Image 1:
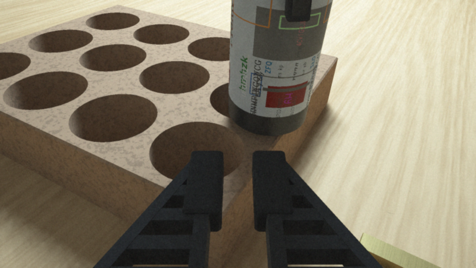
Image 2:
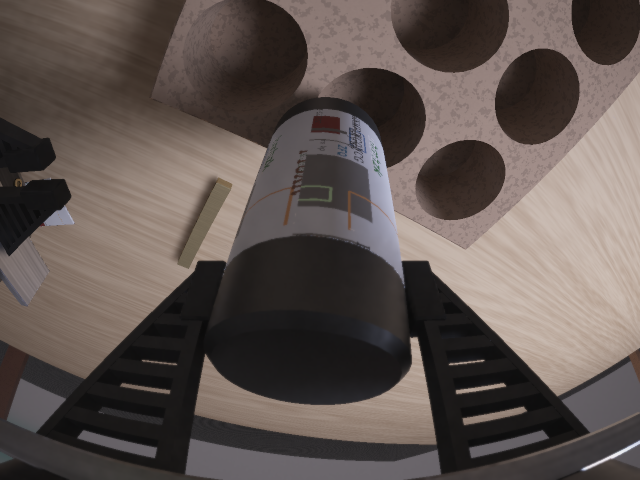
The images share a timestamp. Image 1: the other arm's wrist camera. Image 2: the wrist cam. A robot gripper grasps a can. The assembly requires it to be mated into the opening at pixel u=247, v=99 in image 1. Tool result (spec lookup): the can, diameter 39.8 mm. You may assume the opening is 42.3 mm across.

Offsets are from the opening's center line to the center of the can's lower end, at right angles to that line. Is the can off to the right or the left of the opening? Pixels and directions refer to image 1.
It's off to the right.
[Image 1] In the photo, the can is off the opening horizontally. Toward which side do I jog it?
The left side
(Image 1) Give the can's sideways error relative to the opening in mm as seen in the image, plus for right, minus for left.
+10.5 mm
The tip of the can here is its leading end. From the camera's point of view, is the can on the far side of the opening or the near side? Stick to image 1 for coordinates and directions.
The near side
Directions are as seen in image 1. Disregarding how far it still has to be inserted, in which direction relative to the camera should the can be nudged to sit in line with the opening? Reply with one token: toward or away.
away
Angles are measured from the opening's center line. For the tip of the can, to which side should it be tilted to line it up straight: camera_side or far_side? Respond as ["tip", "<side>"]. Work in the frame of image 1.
["tip", "camera_side"]
